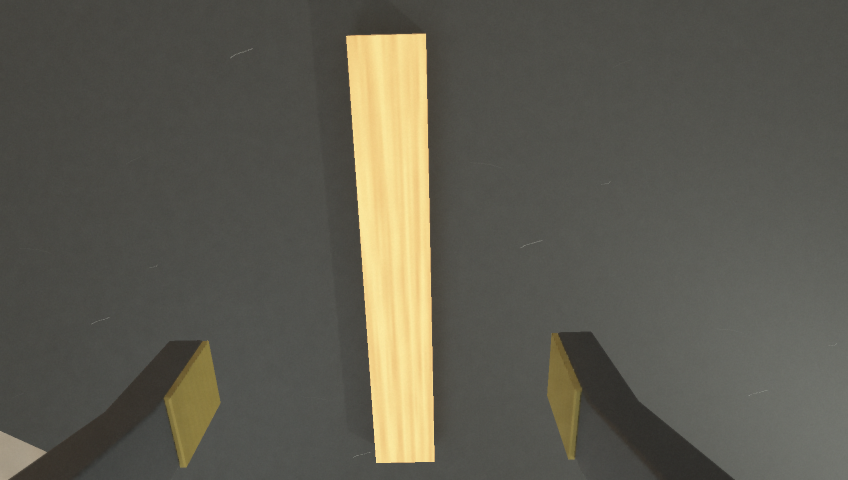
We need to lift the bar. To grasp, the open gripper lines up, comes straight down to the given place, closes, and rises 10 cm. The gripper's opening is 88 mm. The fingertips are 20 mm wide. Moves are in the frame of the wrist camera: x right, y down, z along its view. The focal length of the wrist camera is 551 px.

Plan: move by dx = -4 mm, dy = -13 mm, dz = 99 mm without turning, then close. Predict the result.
The fingers miss it, and close on air.
